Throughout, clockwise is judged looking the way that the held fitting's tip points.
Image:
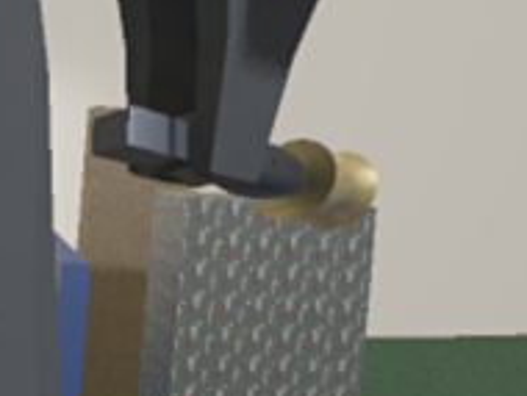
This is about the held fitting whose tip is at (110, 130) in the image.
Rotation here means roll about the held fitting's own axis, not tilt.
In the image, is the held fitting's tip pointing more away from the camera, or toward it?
Toward
